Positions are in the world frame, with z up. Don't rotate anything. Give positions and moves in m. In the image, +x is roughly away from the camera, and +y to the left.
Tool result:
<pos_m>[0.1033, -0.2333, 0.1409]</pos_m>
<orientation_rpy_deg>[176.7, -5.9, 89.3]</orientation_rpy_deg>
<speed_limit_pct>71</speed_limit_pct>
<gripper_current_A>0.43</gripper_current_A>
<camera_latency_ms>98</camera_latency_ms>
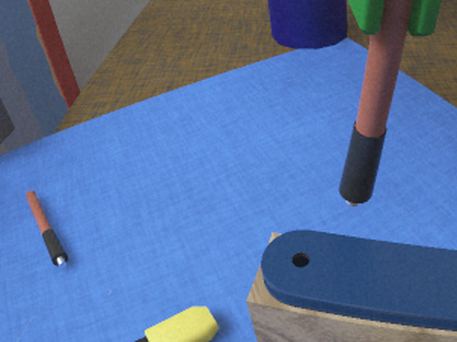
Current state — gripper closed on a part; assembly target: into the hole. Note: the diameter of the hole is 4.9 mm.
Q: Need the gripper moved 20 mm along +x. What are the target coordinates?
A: [0.1233, -0.2333, 0.1409]
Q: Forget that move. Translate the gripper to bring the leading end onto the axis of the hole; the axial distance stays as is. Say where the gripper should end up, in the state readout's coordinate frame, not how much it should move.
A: [0.0880, -0.2168, 0.1409]
